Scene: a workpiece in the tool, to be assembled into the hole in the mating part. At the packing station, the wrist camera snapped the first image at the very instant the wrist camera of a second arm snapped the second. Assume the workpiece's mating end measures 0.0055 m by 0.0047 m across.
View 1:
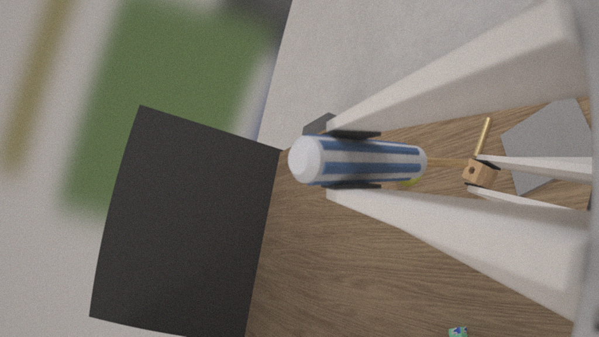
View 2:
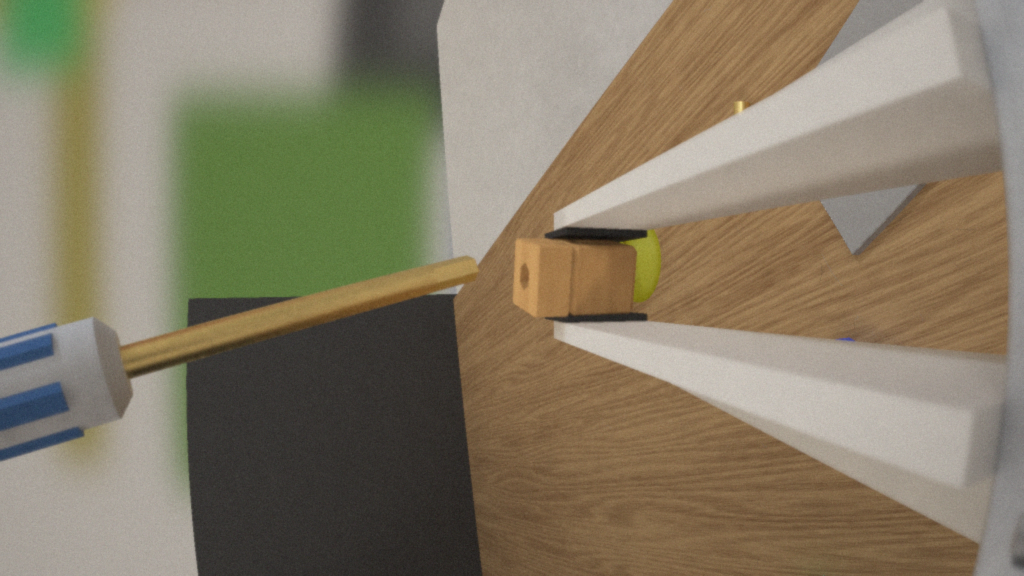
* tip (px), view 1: (465,163)
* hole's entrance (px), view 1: (471,170)
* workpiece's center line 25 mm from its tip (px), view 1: (450,163)
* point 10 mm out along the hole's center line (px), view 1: (463,166)
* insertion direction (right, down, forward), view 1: [0.88, 0.27, 0.39]
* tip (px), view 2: (472,267)
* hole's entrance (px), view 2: (524,276)
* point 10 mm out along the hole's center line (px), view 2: (479,276)
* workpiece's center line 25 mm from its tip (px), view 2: (359,297)
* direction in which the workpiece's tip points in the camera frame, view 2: [0.78, -0.23, 0.58]
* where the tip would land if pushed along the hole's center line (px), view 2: (529,267)
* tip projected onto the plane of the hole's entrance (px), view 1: (475,168)
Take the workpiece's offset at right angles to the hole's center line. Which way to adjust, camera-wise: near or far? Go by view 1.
Far.
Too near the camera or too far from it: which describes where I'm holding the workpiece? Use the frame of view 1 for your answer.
Too near the camera.
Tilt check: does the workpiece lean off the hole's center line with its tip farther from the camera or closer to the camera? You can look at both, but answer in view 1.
farther
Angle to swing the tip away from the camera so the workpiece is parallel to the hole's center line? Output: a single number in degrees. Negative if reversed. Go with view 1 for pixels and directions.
-20
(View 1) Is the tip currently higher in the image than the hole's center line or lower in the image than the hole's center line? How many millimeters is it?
2.4 mm higher
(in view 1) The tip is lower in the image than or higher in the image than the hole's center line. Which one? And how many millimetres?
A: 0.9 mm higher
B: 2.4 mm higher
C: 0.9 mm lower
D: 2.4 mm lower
B
